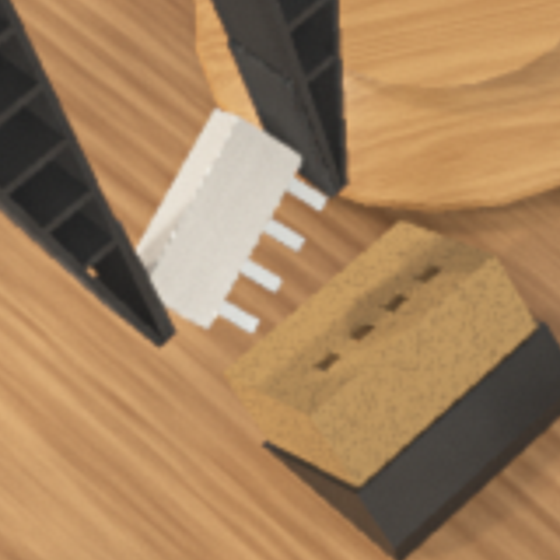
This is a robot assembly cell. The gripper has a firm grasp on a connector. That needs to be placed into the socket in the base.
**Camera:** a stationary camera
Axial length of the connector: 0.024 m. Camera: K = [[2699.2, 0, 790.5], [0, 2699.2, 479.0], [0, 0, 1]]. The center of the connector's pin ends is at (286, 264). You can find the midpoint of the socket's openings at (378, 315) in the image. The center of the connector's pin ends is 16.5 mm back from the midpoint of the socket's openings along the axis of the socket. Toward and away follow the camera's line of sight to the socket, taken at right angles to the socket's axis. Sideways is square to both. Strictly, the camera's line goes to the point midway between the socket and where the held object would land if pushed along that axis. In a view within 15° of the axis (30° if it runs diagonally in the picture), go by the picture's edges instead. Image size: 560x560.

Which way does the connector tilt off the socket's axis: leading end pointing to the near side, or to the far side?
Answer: far side
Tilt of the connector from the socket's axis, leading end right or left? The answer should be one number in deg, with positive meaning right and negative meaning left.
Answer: 22
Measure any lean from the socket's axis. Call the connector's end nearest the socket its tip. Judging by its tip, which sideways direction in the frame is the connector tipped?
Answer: Right
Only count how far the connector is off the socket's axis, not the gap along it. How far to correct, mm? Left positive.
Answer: -8.4 mm
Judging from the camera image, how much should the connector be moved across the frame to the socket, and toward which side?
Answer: 8.4 mm toward the right
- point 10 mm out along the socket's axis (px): (350, 272)
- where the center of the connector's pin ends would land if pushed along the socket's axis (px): (333, 336)
